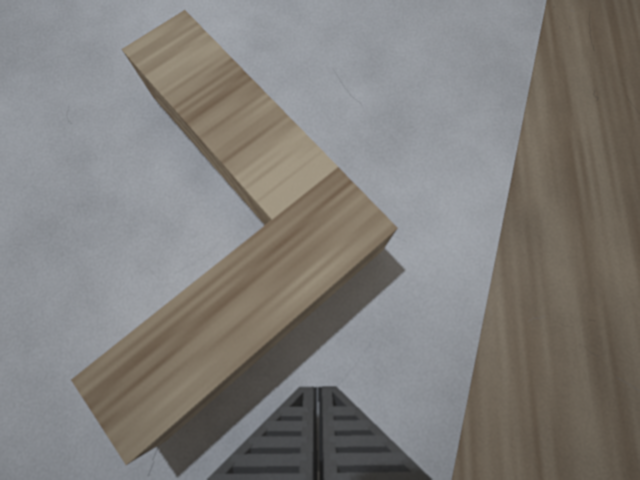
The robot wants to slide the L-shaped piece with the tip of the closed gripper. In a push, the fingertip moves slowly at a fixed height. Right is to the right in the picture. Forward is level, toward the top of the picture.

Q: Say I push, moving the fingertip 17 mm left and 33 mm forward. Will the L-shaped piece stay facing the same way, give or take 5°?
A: Yes.

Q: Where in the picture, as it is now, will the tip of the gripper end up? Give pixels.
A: [258, 272]
